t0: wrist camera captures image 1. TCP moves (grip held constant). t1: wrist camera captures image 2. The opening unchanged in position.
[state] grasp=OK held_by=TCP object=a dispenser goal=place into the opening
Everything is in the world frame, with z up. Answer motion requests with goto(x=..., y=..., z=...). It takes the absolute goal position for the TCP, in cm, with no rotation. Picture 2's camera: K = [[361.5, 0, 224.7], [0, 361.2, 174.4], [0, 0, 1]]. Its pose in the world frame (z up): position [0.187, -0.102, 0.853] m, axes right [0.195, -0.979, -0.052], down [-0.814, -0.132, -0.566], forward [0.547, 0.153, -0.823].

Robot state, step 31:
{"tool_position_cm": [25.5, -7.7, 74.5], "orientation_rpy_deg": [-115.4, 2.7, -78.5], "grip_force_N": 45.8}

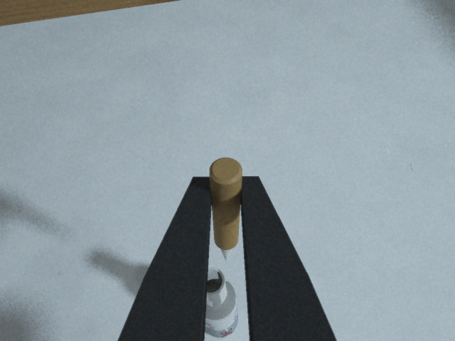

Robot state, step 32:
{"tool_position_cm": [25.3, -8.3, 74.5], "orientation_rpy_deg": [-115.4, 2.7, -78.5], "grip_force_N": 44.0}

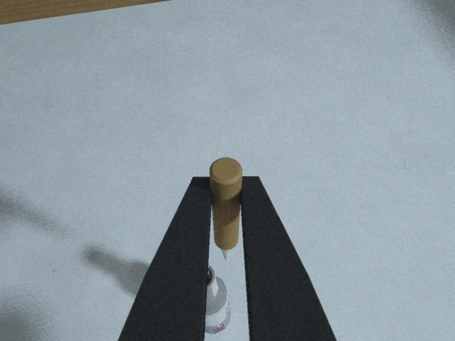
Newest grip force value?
44.0 N
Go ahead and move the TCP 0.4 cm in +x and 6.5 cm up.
goto(x=25.7, y=-8.3, z=81.0)
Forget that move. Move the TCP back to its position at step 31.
goto(x=25.5, y=-7.7, z=74.5)
